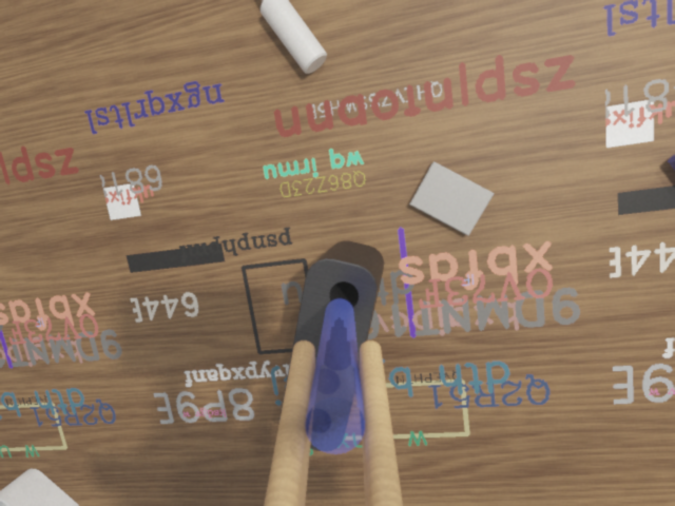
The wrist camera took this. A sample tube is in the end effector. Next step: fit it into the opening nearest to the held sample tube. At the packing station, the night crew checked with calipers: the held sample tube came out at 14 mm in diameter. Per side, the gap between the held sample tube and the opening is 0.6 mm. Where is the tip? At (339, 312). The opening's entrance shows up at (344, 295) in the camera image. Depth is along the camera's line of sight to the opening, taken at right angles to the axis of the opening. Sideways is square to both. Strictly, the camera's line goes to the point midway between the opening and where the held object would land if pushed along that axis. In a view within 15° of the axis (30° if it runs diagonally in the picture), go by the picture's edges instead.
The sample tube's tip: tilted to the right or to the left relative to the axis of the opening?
left
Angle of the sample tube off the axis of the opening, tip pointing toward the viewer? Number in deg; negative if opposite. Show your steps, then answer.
Tip at (339, 312)
50 mm back along its center line: (338, 343)
If it were straight, that would be at (317, 354)
The difference has a component of 18.0 px toward the viewer
At about 2.41 px/mm, that's 18.0 / 2.41 = 7.5 mm
Its tail end leans asin(7.5 / 50) = 9° that way, so its tip points away from the viewer
Answer: -9
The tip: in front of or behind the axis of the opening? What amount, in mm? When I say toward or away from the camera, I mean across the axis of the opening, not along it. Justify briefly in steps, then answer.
Tip at (339, 312), opening at (344, 295)
Gap along the axis ≈ 5.1 mm
Pushed straight in, it lands at (341, 309)
Its miss has a component of 12.8 px away from the viewer
Scale that way ≈ 1.86 px/mm
Offset = 12.8 / 1.86 = 6.9 mm
Answer: 6.9 mm behind
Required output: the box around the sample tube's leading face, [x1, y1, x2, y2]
[327, 299, 352, 324]
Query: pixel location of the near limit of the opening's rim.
(350, 283)
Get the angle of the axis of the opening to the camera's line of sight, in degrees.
19
